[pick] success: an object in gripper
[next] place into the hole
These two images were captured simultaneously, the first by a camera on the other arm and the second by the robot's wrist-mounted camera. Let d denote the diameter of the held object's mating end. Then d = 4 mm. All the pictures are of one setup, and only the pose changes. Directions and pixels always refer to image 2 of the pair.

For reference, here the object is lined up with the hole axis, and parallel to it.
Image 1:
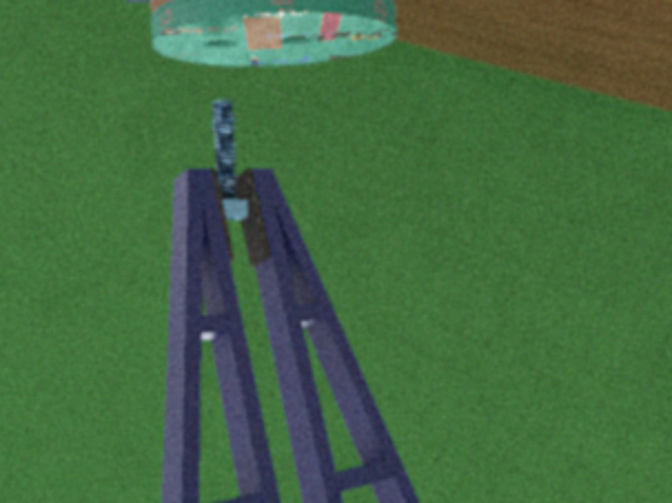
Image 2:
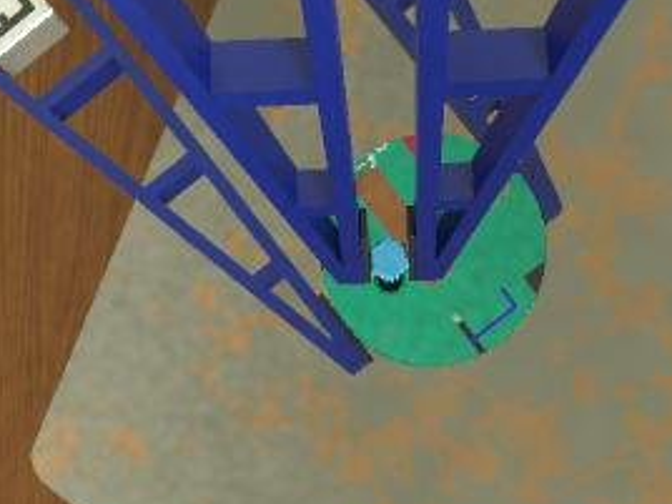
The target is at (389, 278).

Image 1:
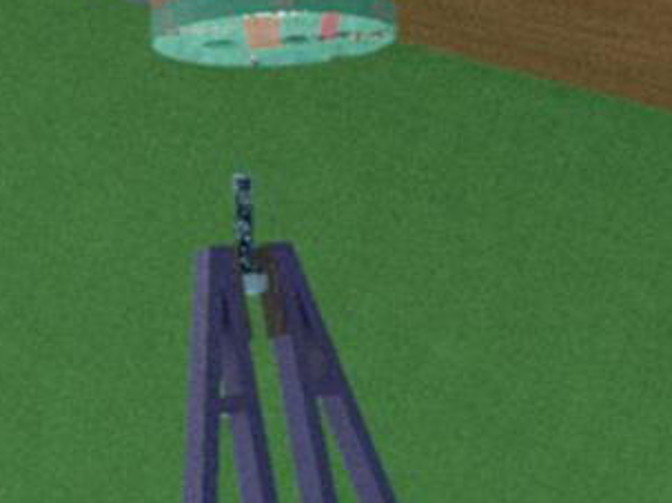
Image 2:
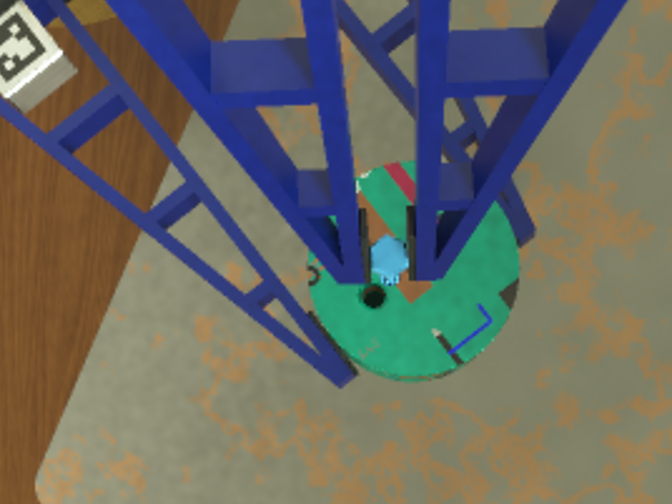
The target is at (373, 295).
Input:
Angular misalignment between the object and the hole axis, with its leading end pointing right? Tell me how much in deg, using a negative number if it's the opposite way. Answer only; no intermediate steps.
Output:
0.0
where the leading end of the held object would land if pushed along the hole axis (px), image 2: (390, 294)

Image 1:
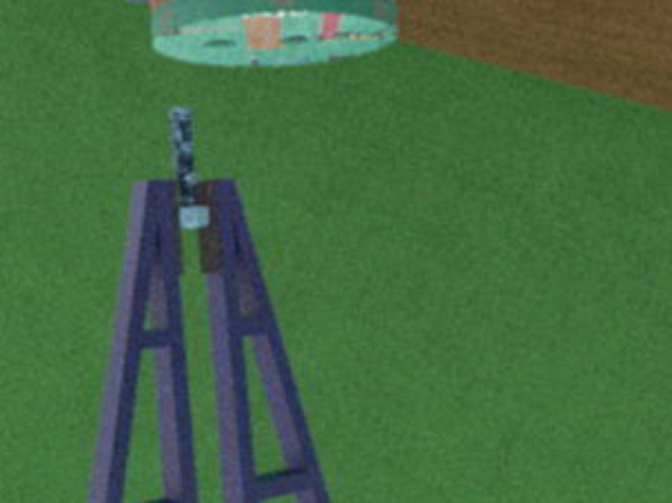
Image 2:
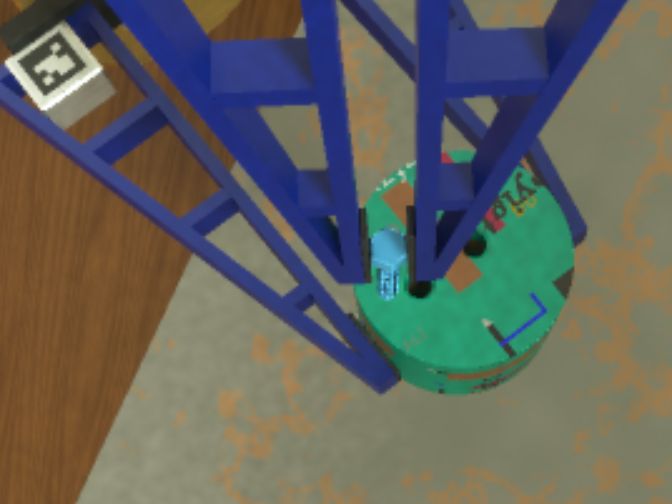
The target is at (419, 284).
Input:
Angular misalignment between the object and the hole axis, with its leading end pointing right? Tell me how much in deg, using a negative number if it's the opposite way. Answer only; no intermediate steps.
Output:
-1.6
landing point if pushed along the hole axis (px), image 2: (388, 308)

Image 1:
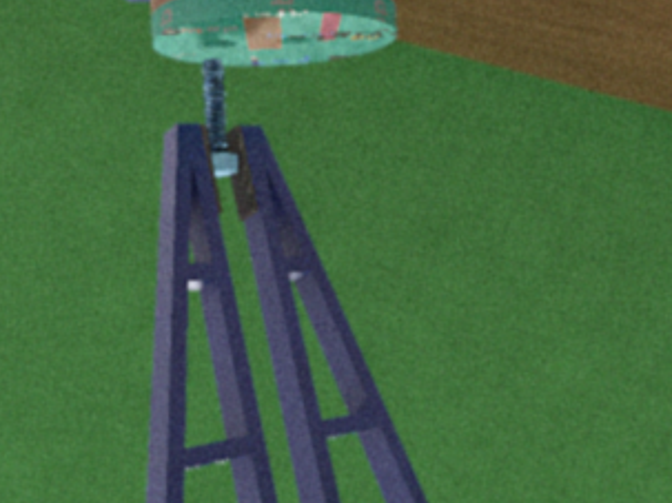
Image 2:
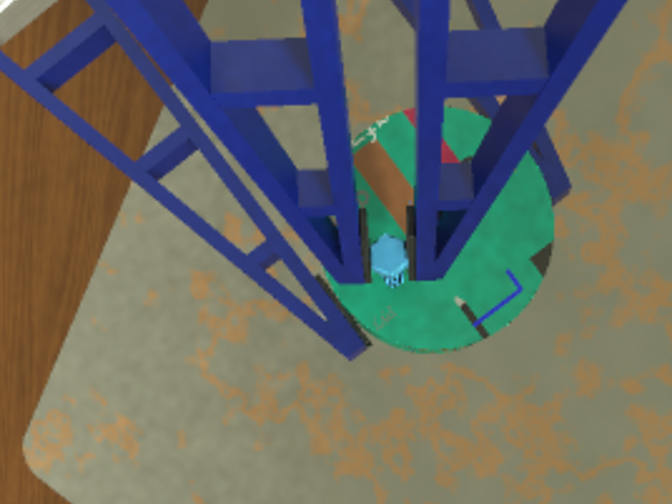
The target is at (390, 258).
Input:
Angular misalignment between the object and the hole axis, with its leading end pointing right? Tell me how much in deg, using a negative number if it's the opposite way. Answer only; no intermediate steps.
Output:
2.0
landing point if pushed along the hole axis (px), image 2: (393, 278)

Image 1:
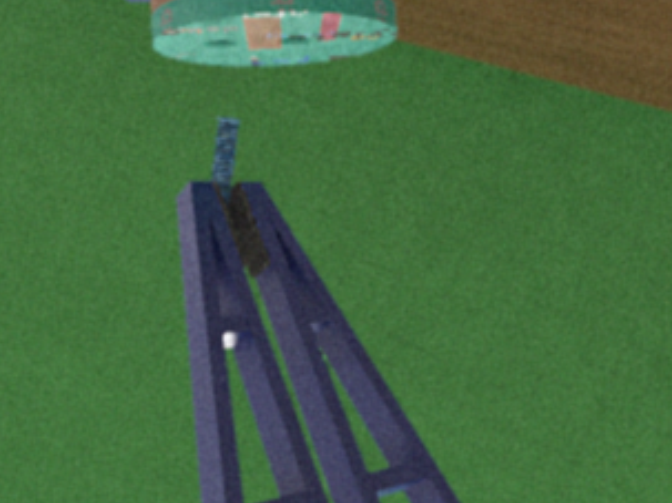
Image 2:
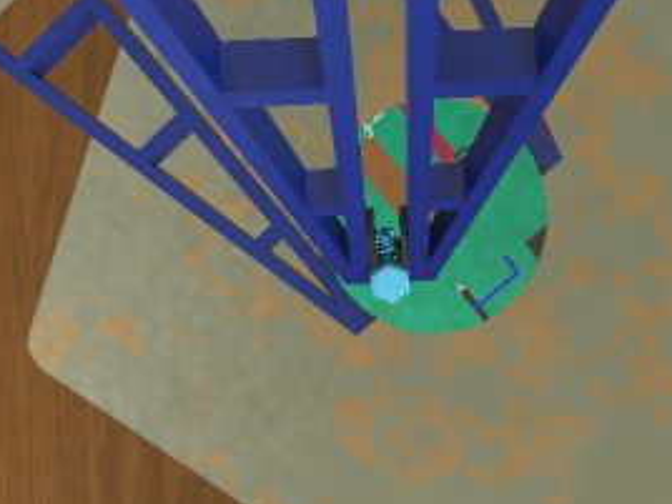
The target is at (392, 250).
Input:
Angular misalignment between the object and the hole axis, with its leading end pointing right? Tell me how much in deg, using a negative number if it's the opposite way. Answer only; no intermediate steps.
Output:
-1.6
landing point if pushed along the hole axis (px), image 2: (384, 230)

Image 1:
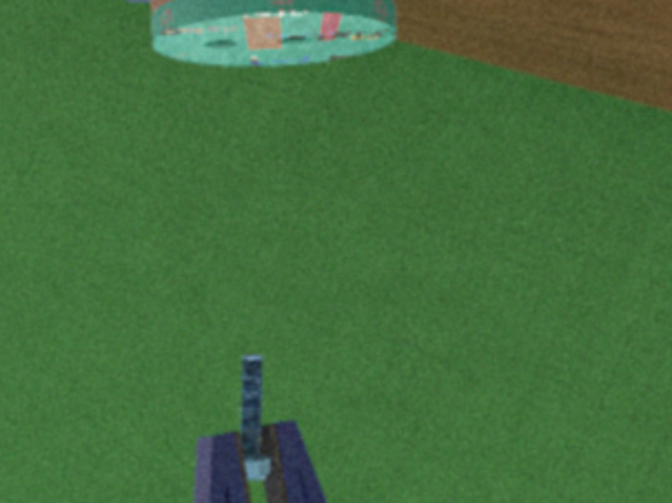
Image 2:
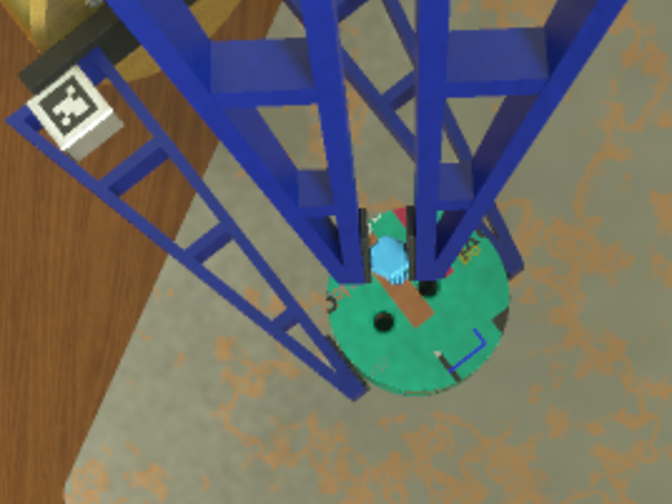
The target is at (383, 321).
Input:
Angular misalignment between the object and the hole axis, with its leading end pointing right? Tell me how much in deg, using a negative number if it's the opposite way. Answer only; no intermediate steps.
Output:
3.5
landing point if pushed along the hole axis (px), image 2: (397, 316)
